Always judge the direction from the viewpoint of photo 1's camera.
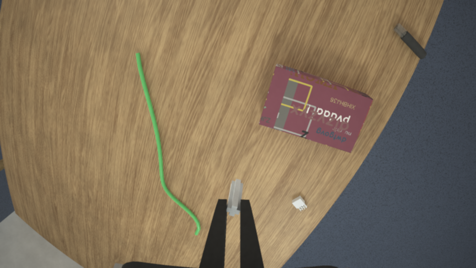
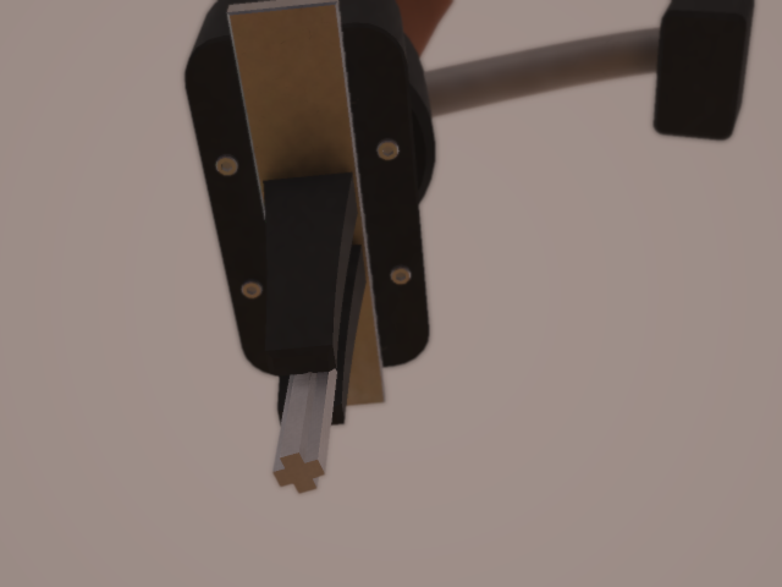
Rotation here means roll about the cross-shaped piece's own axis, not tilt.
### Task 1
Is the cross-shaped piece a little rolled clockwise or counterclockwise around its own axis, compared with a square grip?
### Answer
Clockwise
